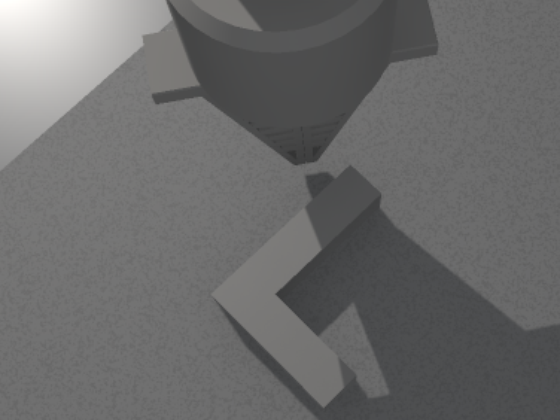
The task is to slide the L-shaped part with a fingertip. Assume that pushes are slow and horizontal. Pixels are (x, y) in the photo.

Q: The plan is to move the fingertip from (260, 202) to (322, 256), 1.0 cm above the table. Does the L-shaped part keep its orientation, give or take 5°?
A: No
